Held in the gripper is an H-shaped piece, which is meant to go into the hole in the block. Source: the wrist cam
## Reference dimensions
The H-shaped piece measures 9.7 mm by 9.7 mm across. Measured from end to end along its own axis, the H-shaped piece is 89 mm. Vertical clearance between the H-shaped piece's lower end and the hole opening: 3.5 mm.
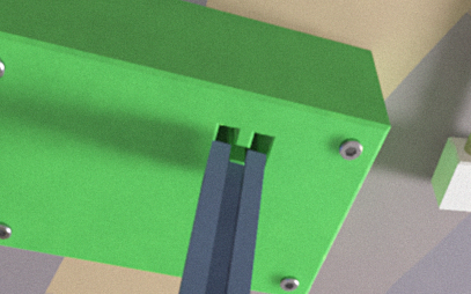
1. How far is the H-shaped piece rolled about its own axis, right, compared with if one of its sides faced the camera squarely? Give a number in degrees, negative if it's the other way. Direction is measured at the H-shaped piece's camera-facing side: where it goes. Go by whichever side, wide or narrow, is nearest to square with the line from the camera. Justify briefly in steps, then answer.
Across its tip, its midline runs from (206, 162) to (258, 176)
Square to the camera, that would run from (206, 164) to (259, 174)
So it's rolled about 6° right
=> 6

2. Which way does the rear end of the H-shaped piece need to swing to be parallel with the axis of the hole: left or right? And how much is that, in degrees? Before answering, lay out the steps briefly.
Tip at (233, 169)
20 mm back along its center line: (220, 247)
If it were straight, that would be at (231, 246)
The difference has a component of 11.0 px left
At about 6.27 px/mm, that's 11.0 / 6.27 = 1.8 mm
Its rear end leans asin(1.8 / 20) = 5° that way, so its tip points right
=> 5° right

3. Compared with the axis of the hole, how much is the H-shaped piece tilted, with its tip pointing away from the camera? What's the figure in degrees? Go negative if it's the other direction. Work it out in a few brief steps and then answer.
Tip at (233, 169)
20 mm back along its center line: (220, 247)
If it were straight, that would be at (231, 246)
The difference has a component of 2.1 px farther from the camera
At about 4.62 px/mm, that's 2.1 / 4.62 = 0.5 mm
Its rear end leans asin(0.5 / 20) = 1° that way, so its tip points closer to the camera
=> -1

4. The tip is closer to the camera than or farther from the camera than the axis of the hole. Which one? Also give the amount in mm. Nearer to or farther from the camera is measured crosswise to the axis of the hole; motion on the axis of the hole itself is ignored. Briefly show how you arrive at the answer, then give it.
Tip at (233, 169), hole at (239, 154)
Gap along the axis ≈ 3.5 mm
Pushed straight in, it lands at (233, 157)
Its miss has a component of 3.2 px farther from the camera
Scale that way ≈ 4.65 px/mm
Offset = 3.2 / 4.65 = 0.7 mm
=> 0.7 mm farther
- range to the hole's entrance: 11.7 cm
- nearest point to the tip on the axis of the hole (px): (239, 166)
